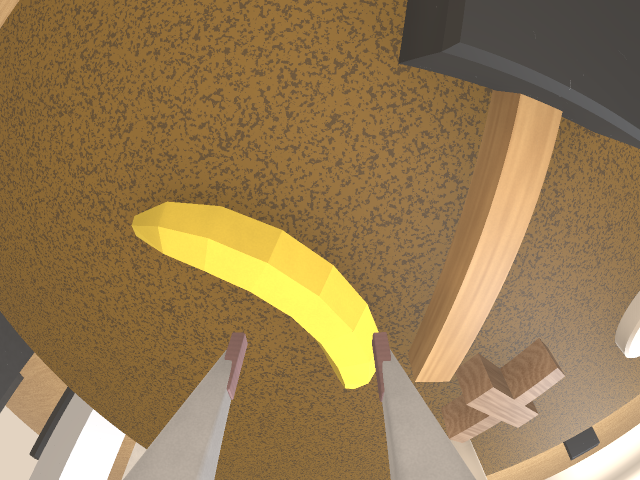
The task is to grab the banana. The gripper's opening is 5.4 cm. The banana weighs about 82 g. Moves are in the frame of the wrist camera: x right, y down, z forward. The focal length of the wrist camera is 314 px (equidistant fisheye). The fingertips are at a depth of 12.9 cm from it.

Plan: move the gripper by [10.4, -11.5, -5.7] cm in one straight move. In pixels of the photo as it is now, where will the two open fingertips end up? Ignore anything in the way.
[531, 27] and [623, 62]

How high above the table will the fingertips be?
2.6 cm

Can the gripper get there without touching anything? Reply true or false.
false

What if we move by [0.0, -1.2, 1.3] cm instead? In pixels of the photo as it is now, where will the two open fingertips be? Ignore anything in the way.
[251, 305] and [368, 304]

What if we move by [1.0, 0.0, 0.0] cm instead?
[268, 339] and [394, 337]

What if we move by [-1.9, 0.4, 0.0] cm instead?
[206, 343] and [327, 347]

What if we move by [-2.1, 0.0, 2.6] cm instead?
[219, 321] and [322, 323]
